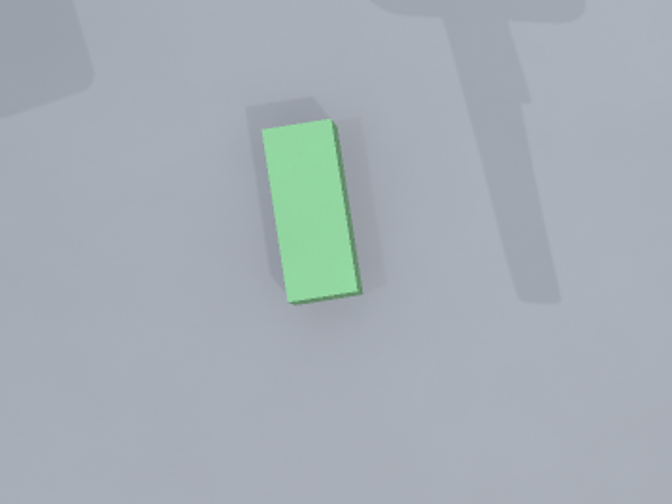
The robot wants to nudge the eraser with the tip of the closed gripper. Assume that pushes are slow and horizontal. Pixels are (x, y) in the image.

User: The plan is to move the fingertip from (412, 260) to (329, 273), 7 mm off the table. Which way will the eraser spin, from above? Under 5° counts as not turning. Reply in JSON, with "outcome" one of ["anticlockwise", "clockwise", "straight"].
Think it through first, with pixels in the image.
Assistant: In the image, it goes mostly left.
The center of mass is at (313, 213).
The push's line passes below the center of mass.
Pushing left, below the center of mass, turns it clockwise.
Answer: {"outcome": "clockwise"}
